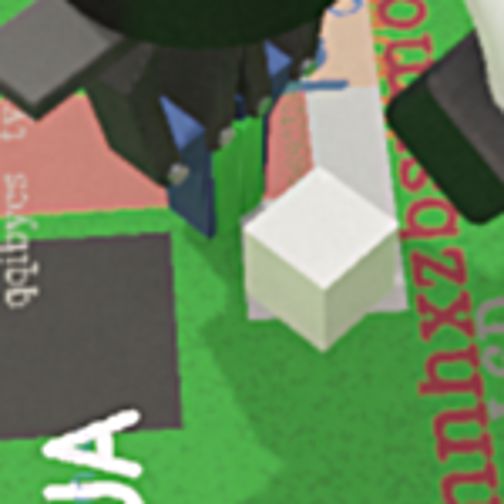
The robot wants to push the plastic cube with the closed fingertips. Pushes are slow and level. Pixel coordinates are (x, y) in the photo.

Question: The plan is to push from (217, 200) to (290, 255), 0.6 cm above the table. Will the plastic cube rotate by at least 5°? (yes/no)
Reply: no
